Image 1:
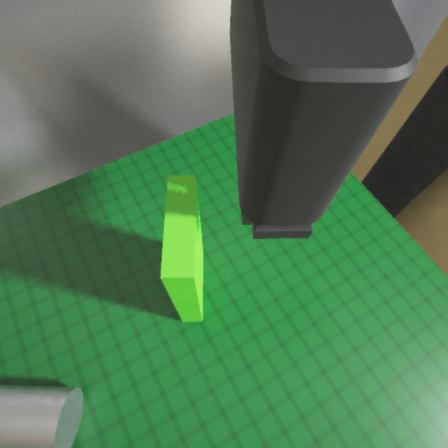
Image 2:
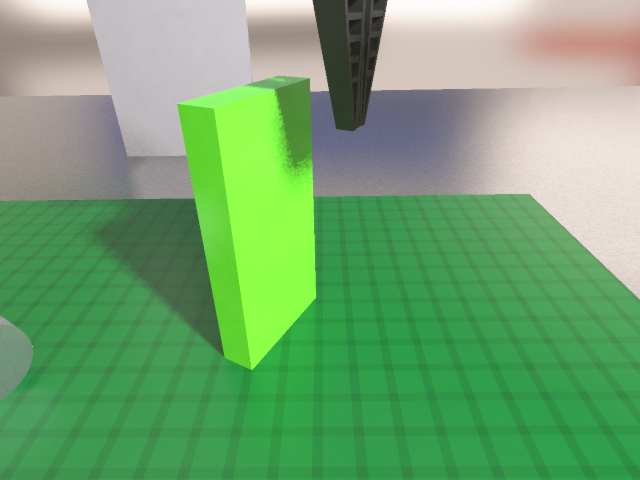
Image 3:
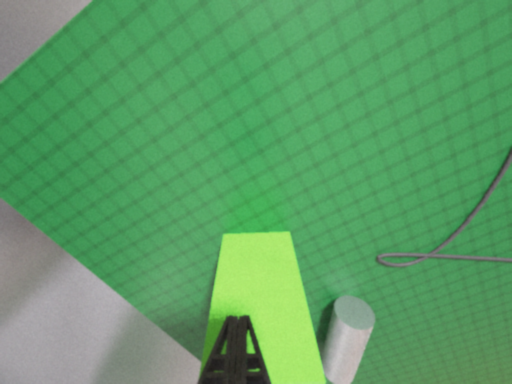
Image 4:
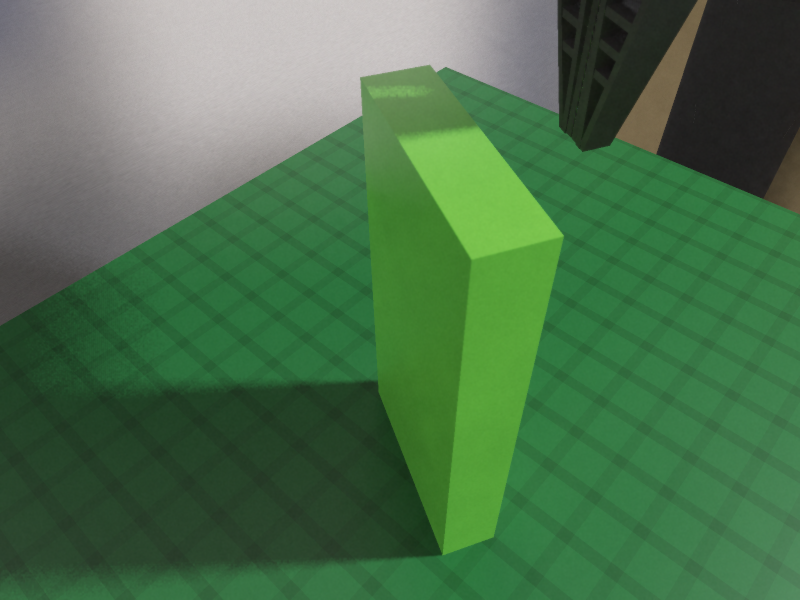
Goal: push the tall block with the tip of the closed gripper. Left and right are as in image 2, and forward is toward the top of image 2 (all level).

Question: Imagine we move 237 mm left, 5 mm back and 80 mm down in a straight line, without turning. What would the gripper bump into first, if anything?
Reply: The tall block
